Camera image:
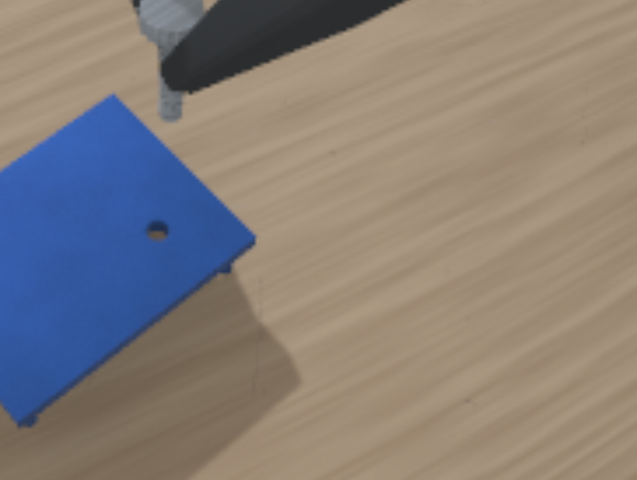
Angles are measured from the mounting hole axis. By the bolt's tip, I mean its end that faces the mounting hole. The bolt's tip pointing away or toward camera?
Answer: toward
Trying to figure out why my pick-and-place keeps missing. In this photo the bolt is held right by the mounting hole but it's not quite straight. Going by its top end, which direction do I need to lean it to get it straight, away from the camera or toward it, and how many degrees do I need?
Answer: Toward the camera, 3°
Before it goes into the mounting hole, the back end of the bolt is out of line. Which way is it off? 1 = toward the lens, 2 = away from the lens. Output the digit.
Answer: 2
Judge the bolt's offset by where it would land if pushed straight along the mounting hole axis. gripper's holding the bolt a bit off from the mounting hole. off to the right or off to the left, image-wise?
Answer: to the right
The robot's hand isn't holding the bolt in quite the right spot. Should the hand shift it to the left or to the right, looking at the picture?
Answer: It should shift it to the left.
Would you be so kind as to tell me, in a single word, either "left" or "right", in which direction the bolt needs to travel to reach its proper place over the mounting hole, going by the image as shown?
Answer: left
